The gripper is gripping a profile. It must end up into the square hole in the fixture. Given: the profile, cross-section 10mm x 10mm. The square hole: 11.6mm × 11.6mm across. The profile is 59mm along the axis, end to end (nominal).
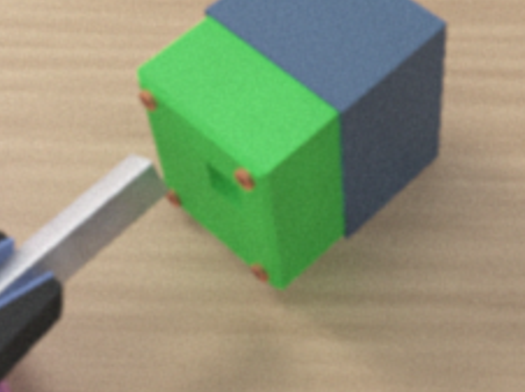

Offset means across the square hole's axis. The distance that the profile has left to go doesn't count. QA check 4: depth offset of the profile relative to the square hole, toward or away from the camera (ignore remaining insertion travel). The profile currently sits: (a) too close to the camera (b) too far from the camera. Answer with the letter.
b
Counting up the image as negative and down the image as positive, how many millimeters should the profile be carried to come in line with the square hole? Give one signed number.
+14.0 mm
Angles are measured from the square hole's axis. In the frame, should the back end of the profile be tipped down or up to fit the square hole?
up
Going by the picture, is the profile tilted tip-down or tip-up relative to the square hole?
tip-up
